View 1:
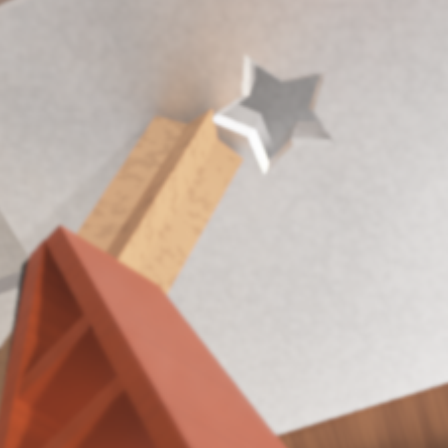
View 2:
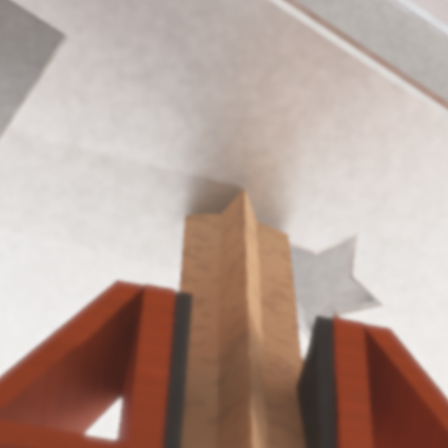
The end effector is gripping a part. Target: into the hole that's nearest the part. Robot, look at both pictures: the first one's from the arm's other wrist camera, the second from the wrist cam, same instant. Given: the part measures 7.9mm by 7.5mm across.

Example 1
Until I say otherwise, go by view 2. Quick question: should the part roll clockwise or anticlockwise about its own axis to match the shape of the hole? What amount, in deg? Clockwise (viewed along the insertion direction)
clockwise, 23 deg
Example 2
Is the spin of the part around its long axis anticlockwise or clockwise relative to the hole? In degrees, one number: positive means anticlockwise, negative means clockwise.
23
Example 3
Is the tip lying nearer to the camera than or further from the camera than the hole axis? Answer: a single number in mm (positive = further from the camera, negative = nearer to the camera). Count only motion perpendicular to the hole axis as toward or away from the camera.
-4.6
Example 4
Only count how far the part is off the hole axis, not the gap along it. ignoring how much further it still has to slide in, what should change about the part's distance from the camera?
make it farther
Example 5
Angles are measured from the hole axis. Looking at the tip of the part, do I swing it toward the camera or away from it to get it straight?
Toward
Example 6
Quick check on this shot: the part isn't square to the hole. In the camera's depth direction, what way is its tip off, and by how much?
Away from the camera, 5°
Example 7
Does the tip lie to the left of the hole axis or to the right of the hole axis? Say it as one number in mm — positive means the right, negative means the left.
-5.9
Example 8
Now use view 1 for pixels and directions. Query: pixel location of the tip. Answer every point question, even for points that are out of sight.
(194, 150)
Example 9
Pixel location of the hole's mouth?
(276, 113)
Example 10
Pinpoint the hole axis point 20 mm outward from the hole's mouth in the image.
(231, 245)
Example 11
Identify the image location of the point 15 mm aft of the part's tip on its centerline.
(139, 239)
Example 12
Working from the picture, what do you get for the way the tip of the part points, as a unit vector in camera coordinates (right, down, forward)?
[0.30, -0.56, 0.77]
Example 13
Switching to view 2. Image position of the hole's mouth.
(315, 287)
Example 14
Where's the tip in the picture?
(233, 240)
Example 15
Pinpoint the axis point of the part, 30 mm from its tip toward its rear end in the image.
(234, 397)
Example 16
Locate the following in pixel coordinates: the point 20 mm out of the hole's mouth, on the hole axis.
(331, 414)
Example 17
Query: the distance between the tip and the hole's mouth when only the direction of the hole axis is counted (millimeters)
0.5 mm
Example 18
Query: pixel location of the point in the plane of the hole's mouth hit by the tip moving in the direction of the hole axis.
(233, 238)
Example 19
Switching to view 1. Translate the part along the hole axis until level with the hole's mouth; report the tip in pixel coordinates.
(195, 147)
